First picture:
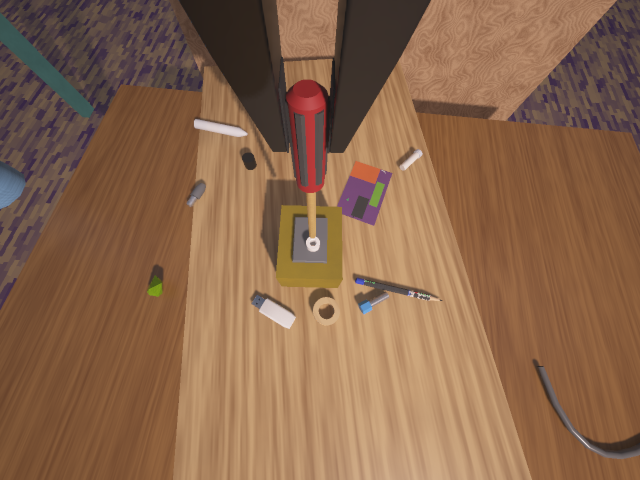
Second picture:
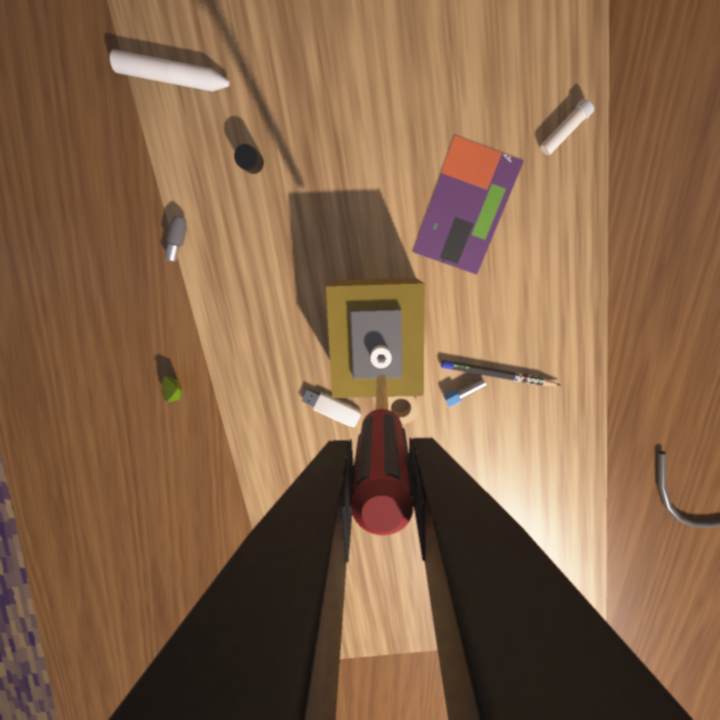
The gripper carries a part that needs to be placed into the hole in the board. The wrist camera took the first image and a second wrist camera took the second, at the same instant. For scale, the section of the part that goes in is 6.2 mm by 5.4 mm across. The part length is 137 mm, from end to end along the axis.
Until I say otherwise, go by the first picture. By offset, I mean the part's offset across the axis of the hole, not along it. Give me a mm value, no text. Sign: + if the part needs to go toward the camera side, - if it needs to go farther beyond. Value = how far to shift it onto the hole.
-4.1
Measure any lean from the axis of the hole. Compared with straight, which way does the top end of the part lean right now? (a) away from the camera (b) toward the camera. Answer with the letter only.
a
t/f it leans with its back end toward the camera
false
